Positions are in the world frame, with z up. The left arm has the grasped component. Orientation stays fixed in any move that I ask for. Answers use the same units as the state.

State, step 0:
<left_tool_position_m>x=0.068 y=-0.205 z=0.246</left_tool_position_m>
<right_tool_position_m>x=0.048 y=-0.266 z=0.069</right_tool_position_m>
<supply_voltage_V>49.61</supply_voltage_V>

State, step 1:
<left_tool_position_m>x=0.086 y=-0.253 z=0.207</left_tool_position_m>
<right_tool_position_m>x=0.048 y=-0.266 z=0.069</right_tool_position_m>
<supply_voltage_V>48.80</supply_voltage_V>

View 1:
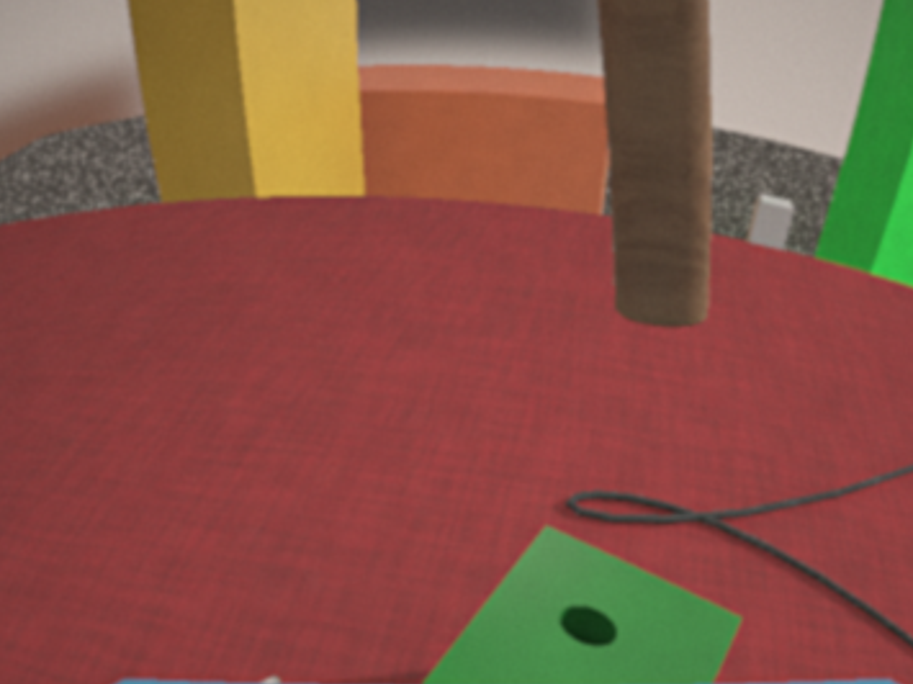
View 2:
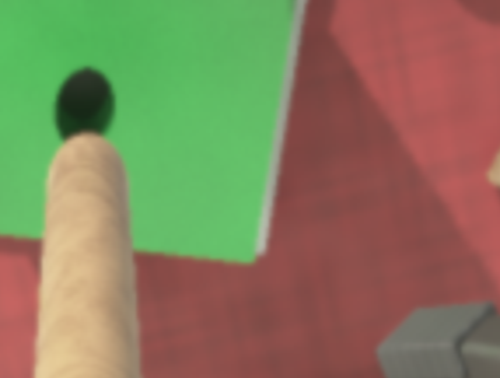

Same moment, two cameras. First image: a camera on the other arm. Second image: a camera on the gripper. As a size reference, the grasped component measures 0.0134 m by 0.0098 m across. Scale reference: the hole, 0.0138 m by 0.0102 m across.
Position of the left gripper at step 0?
x=0.068 y=-0.205 z=0.246

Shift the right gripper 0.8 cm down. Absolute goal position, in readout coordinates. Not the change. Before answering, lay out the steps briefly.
Now at x=0.048 y=-0.266 z=0.069
Move by x=0.000 y=0.000 z=-0.008
x: 0.048 + 0.000 = 0.048
y: -0.266 + 0.000 = -0.266
z: 0.069 - 0.008 = 0.061
Answer: x=0.048 y=-0.266 z=0.061

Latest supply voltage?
48.80 V
